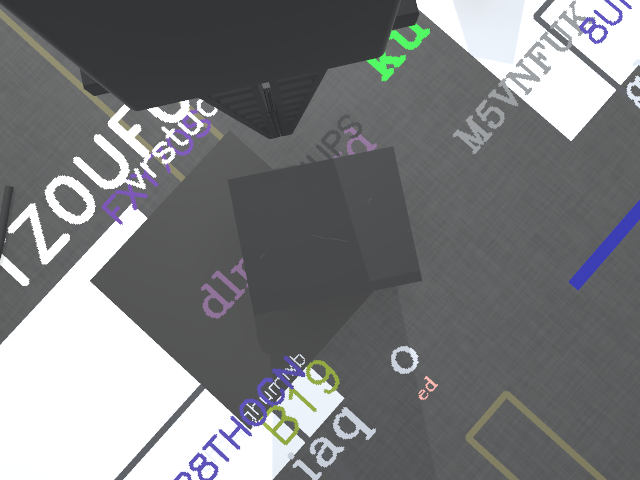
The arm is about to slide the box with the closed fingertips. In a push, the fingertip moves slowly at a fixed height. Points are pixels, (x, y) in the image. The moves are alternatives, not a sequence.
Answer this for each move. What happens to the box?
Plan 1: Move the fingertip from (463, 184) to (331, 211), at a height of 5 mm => It slides, and turns counterclockwise by about 15° (seen from above).
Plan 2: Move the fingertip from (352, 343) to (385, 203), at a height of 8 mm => It slides, and turns counterclockwise by about 40° (seen from above).
